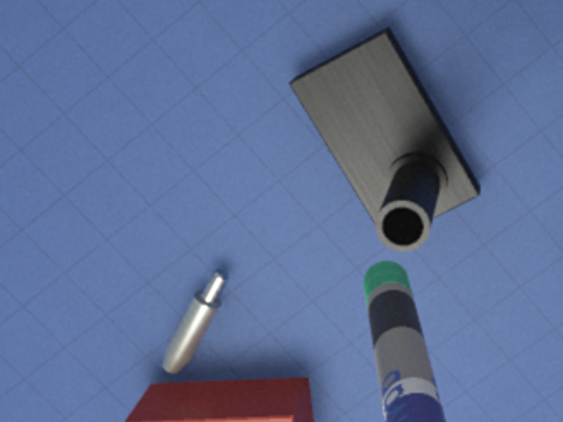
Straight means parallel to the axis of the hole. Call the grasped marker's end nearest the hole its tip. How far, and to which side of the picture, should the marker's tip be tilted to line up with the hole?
11.0° to the right
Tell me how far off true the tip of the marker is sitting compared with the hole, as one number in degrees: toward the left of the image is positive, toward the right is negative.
11.0°
